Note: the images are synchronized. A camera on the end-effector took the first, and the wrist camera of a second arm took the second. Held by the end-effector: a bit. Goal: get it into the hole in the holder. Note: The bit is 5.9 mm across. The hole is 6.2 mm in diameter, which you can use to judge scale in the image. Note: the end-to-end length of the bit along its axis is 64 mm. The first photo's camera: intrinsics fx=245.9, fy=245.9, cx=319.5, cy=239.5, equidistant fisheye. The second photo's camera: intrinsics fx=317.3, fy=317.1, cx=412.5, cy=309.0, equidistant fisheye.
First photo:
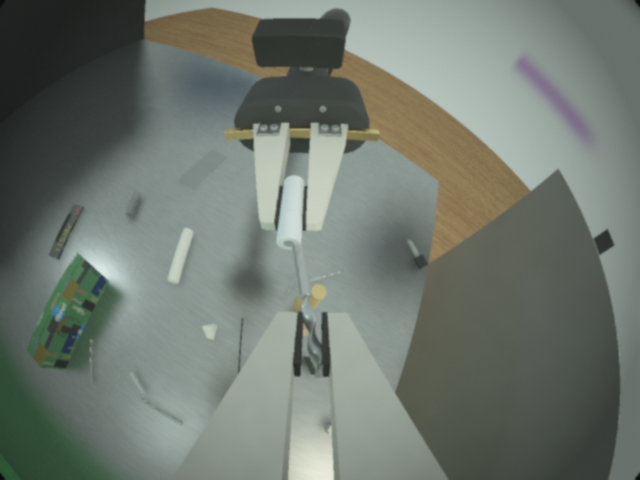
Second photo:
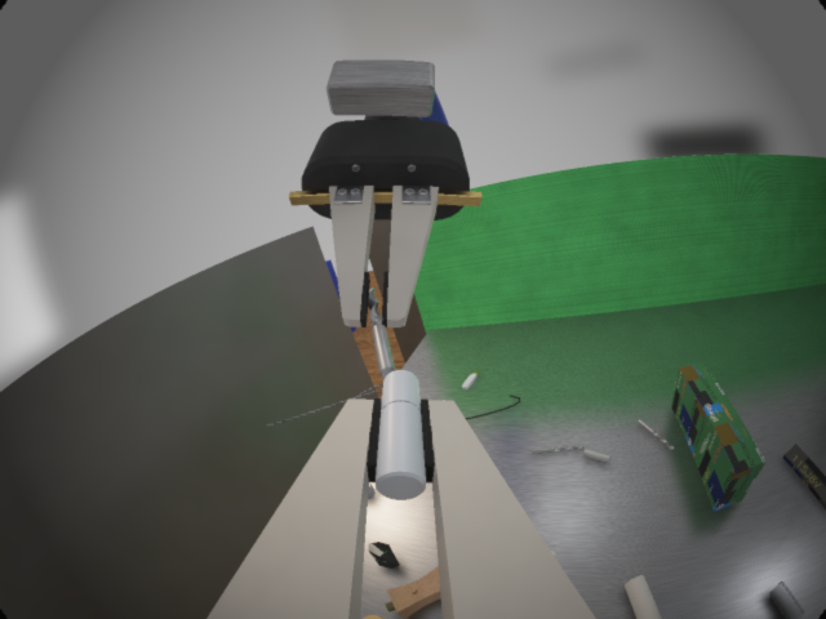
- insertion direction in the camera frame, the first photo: [0.00, -0.84, 0.54]
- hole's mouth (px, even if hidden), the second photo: (401, 383)
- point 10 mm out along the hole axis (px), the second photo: (401, 368)
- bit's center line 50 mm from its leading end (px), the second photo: (373, 304)
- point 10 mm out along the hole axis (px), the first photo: (287, 261)
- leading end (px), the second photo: (388, 374)
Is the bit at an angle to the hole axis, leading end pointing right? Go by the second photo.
yes
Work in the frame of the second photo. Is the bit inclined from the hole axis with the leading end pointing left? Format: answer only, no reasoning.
no
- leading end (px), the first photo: (297, 247)
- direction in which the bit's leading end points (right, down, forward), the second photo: [0.20, 0.52, -0.83]
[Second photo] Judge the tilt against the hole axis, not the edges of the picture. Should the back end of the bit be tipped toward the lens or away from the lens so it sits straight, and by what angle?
Away from the lens, 8°
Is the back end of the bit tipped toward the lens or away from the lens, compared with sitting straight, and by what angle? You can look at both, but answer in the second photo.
Toward the lens, 8°
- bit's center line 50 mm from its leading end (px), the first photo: (314, 345)
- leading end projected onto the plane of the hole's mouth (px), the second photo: (388, 379)
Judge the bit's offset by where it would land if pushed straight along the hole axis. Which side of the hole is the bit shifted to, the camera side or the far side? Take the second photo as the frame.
The camera side, 1.8 mm.
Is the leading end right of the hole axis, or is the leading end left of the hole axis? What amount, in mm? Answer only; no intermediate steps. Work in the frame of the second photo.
left, 4.7 mm
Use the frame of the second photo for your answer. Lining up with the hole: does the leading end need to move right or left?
right
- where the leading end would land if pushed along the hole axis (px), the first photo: (297, 241)
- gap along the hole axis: 3.2 mm
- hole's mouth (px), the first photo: (288, 243)
